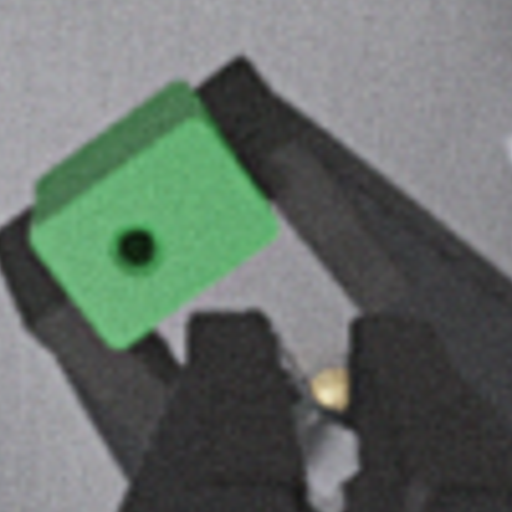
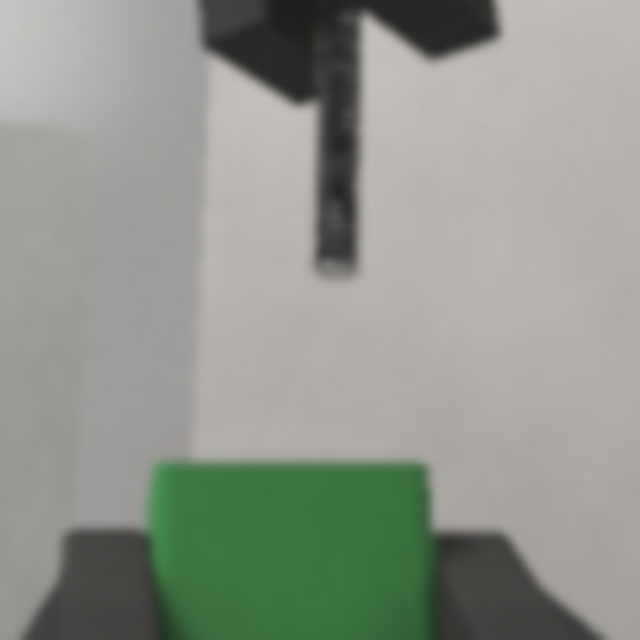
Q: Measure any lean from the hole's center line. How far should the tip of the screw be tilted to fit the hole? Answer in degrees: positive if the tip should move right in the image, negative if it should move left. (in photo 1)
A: +4°
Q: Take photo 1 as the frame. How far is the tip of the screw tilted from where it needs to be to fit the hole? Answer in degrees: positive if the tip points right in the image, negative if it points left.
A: -4°
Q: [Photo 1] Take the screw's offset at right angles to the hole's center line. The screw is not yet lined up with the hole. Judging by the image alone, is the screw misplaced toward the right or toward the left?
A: Toward the right
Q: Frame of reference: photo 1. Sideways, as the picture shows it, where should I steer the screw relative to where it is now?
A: Further left
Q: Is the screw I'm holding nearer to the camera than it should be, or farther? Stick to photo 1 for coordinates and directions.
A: It's farther than it should be.
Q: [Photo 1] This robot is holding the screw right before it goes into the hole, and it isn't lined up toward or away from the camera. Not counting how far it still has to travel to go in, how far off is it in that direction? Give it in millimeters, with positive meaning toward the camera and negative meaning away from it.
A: -6.5 mm
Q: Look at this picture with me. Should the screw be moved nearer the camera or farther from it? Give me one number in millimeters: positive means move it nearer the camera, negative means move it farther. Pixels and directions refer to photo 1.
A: +6.5 mm
